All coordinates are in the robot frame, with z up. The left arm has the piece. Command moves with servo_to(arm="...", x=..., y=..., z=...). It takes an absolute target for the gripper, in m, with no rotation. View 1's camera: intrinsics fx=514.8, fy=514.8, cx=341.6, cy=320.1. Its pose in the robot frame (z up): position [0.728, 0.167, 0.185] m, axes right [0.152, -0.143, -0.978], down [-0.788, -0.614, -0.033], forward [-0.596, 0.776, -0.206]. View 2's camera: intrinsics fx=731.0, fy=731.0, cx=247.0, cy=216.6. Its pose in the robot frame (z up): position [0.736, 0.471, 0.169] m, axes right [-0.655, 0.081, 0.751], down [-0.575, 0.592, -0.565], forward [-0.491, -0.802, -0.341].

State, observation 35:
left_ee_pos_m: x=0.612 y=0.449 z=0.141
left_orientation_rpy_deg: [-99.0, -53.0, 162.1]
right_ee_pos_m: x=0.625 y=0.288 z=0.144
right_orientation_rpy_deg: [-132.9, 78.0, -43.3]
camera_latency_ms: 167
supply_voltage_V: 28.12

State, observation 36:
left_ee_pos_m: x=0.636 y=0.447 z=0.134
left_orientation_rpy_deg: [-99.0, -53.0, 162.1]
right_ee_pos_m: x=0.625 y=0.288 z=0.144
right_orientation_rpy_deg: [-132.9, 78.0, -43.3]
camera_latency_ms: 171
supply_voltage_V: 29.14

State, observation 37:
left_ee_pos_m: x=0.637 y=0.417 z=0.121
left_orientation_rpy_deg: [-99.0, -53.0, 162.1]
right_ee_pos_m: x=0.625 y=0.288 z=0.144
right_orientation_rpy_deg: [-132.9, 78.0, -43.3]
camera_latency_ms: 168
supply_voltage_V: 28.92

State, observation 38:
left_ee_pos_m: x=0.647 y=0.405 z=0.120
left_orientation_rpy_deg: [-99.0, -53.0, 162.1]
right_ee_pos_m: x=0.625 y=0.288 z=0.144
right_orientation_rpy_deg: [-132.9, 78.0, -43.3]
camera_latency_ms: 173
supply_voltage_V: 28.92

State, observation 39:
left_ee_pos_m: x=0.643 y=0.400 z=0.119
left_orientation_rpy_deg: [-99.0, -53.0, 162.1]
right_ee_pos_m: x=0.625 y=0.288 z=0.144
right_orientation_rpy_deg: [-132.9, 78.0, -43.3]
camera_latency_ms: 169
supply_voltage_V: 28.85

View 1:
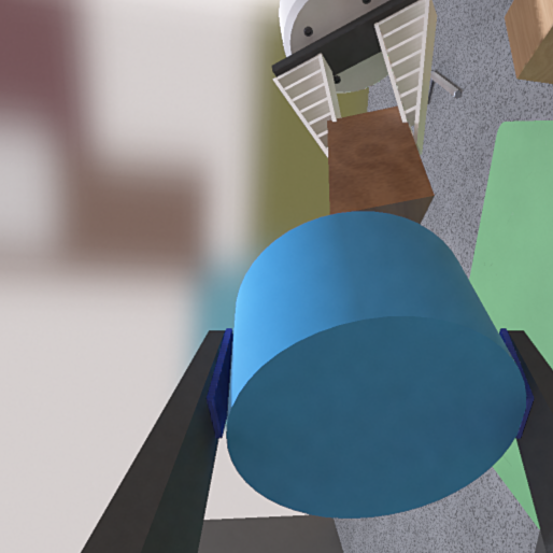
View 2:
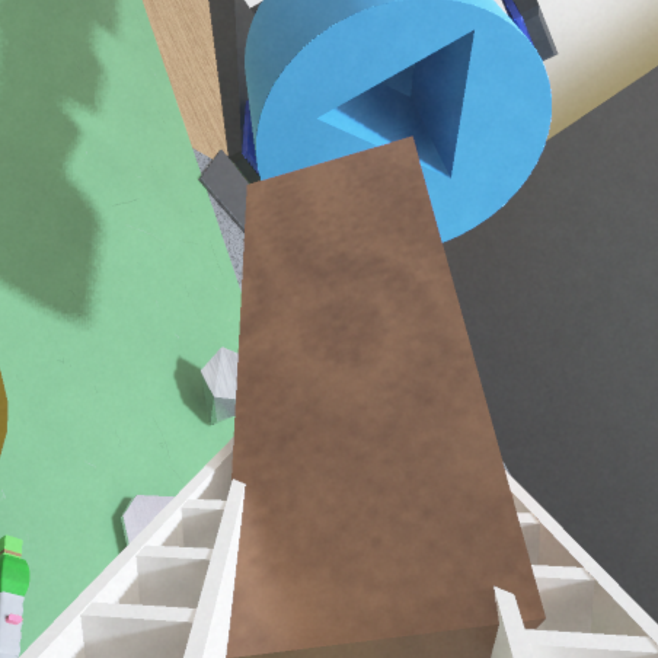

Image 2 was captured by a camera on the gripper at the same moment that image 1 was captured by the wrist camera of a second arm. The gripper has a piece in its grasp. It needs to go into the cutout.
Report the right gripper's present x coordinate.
0.625 m
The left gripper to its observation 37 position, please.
servo_to(arm="left", x=0.637, y=0.417, z=0.121)
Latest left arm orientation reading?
[-99.0, -53.0, 162.1]
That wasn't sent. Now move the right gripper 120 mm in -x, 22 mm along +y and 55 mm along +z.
servo_to(arm="right", x=0.505, y=0.310, z=0.199)
